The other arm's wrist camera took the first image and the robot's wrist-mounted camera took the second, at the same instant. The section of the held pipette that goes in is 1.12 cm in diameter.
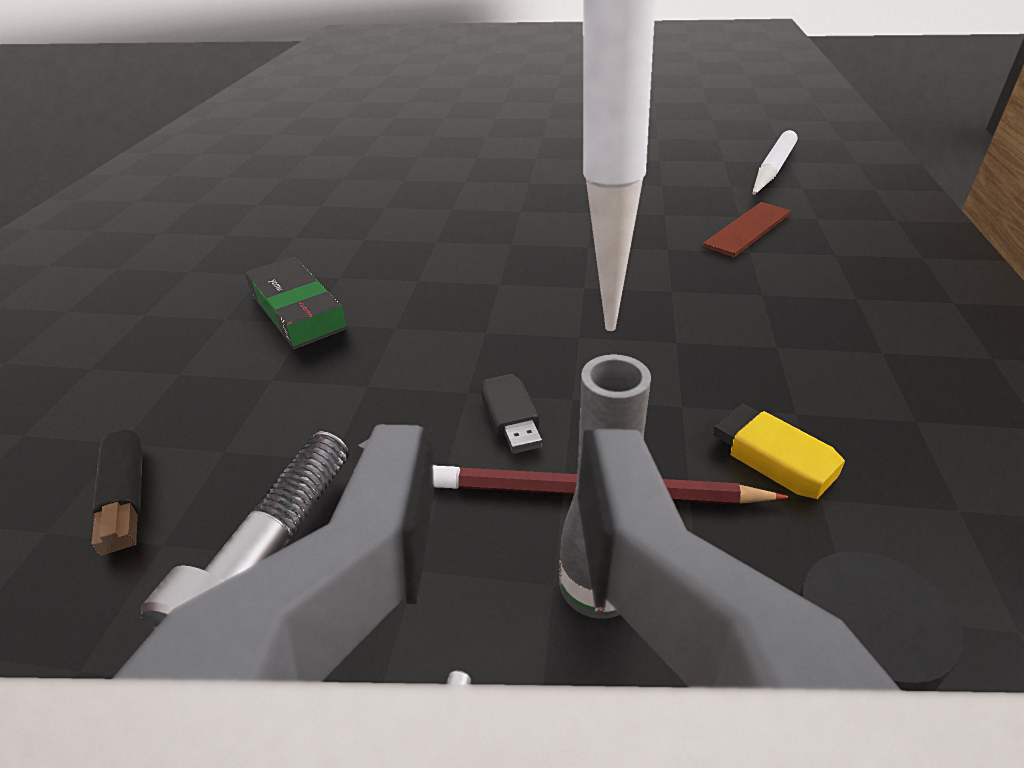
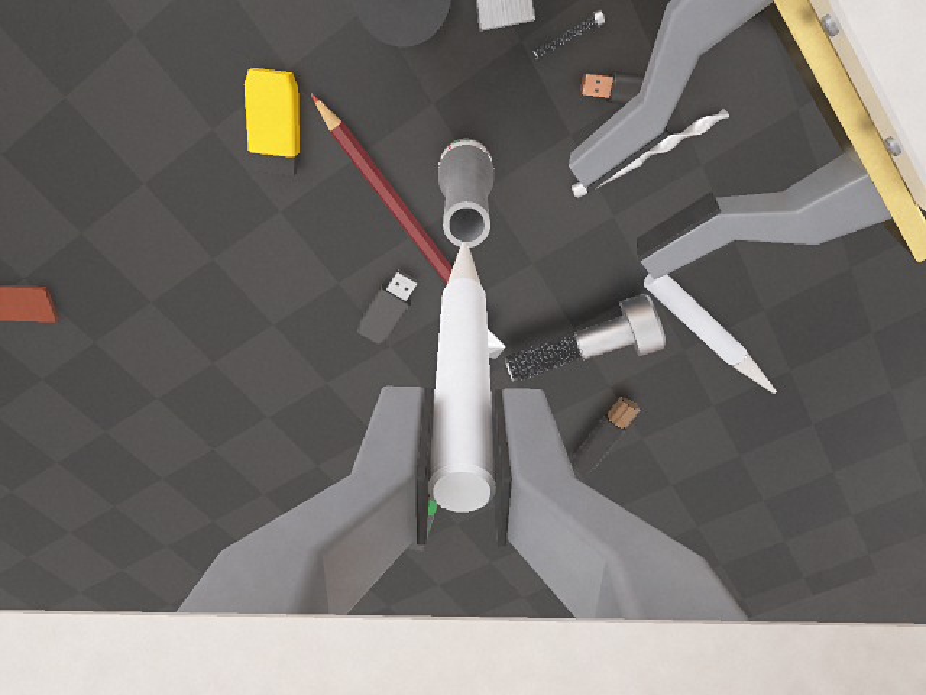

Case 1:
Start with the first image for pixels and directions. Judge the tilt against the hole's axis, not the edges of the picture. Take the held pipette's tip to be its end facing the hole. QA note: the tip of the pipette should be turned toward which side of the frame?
Left

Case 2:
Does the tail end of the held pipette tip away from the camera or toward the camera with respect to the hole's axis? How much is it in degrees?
2° away

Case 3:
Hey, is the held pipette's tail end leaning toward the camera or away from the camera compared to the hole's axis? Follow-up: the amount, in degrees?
2° away

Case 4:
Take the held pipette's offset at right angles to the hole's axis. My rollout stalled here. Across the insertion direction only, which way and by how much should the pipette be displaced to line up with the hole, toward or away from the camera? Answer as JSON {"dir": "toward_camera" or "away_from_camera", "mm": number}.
{"dir": "toward_camera", "mm": 2.2}
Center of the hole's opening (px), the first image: (616, 375)
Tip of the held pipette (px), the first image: (610, 328)
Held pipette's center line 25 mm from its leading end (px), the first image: (613, 227)
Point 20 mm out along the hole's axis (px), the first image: (622, 305)
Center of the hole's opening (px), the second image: (466, 225)
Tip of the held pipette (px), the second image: (464, 245)
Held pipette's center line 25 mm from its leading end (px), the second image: (464, 279)
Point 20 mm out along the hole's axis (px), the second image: (466, 245)
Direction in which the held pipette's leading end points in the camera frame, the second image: [0.01, -0.55, 0.84]
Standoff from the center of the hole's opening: 12.0 mm
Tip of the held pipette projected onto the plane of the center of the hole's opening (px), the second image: (464, 233)
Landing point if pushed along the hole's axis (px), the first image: (607, 369)
